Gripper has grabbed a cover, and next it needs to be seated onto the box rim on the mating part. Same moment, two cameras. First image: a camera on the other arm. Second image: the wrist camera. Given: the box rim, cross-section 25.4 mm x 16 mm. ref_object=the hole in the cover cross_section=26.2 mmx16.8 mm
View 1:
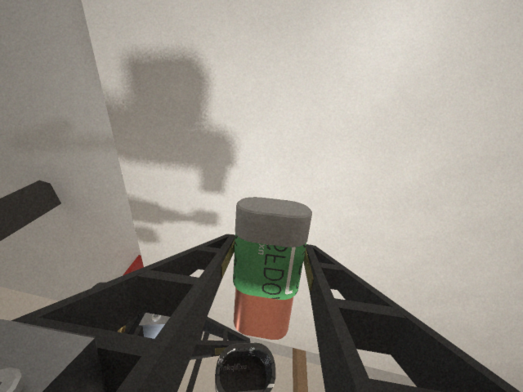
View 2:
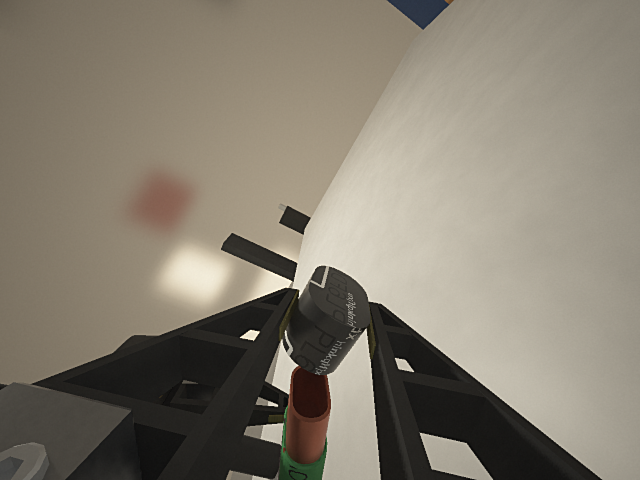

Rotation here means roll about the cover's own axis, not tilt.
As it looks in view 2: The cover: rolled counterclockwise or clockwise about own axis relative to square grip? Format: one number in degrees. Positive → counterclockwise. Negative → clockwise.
0
